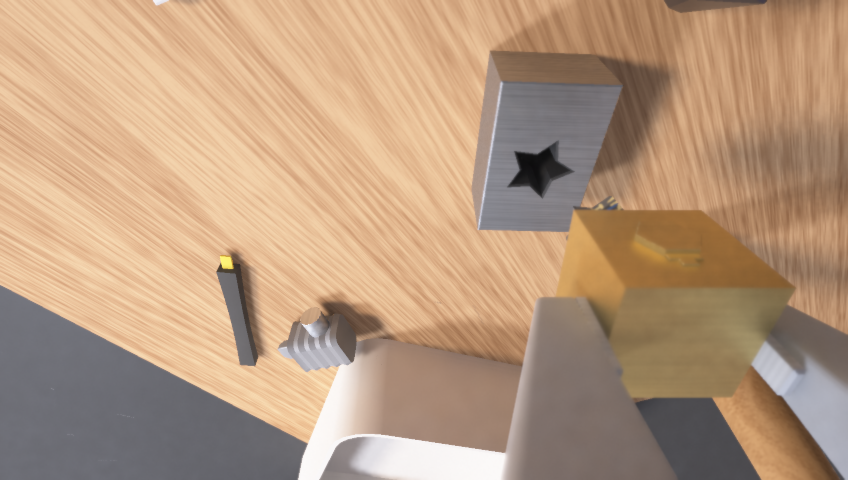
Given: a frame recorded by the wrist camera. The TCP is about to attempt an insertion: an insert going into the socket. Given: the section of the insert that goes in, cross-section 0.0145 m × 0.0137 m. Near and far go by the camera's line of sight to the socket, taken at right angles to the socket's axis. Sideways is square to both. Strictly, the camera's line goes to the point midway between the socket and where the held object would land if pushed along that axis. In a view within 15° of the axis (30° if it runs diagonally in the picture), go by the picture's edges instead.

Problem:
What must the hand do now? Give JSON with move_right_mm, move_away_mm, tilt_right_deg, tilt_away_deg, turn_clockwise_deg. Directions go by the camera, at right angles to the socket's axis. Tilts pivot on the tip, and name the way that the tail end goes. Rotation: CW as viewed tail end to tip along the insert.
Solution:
{"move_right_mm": -7.4, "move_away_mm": -0.4, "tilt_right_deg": -5, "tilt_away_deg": 9, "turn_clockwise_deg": 2}

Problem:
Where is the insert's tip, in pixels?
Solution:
(593, 221)

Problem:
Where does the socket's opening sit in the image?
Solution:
(539, 170)

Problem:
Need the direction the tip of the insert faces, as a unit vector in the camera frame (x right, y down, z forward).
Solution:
[0.00, -0.52, 0.85]

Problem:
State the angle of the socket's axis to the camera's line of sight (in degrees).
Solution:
35.3°

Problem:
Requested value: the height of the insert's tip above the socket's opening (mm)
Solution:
28.2 mm

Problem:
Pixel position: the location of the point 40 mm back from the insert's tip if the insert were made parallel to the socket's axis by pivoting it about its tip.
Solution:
(665, 370)

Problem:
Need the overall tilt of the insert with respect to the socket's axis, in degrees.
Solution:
10.0°
